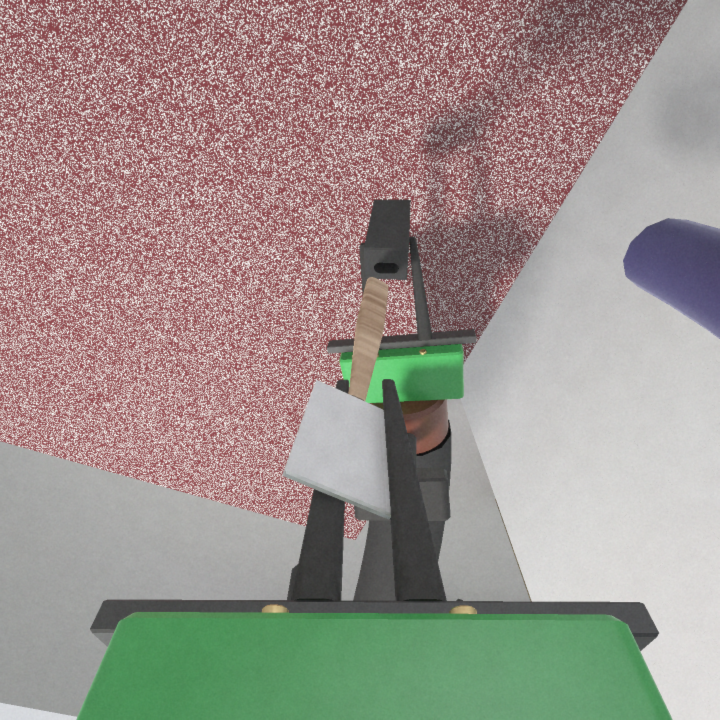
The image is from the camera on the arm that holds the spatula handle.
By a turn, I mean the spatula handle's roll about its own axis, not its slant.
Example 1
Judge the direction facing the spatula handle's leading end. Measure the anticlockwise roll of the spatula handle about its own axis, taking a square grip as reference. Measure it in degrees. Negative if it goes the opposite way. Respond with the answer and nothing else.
+27

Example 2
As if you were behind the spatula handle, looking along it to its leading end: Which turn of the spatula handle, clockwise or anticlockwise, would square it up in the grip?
anticlockwise

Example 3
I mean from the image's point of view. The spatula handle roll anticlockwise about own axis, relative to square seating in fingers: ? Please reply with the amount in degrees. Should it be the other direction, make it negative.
-27

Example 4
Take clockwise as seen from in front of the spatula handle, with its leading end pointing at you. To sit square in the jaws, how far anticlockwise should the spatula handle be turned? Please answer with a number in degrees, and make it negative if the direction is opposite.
-27
